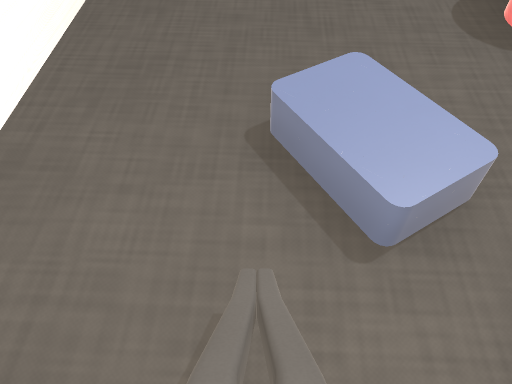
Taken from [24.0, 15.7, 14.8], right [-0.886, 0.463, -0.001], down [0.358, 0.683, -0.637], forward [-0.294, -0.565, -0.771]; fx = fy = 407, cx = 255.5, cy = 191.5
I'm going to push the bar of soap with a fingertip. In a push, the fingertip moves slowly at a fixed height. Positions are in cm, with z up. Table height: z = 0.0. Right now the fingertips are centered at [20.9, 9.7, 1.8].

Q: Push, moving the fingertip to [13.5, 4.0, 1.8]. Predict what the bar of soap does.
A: It slides, and turns clockwise by about 25° (seen from above).

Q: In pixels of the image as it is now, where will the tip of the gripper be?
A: [336, 121]

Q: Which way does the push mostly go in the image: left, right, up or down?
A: up

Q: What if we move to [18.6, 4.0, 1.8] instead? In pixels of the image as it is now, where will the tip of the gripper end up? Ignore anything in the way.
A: [242, 155]

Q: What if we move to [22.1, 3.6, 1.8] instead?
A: [165, 176]

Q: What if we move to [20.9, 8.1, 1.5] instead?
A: [237, 250]

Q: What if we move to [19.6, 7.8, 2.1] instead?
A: [262, 221]

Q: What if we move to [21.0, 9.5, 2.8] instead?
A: [251, 261]
